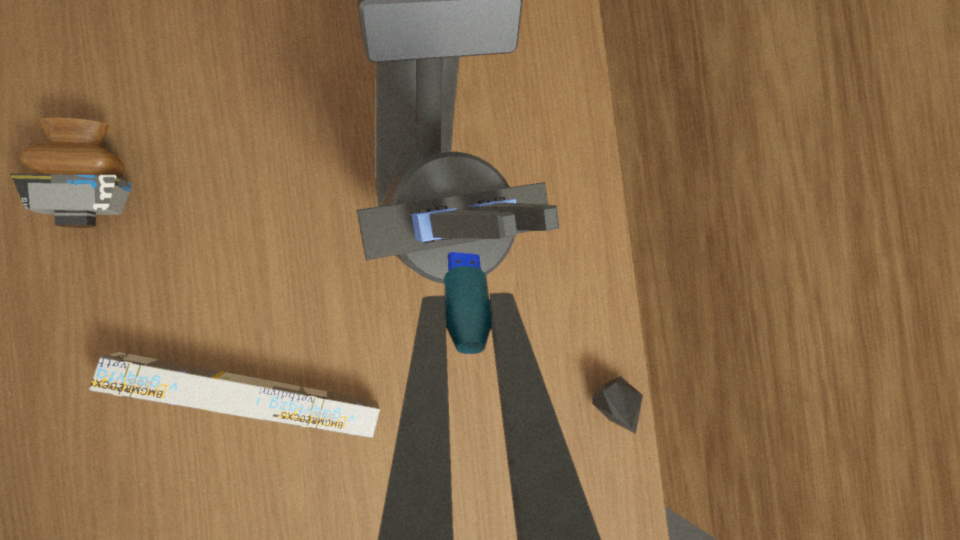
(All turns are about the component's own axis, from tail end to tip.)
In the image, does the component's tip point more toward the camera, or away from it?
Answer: away

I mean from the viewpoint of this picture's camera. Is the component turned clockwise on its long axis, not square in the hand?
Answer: yes

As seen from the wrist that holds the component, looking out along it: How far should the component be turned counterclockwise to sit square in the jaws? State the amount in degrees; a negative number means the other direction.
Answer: 11

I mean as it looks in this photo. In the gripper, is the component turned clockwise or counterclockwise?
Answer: clockwise

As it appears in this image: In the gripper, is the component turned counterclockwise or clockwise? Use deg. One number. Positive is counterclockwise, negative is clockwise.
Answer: -11
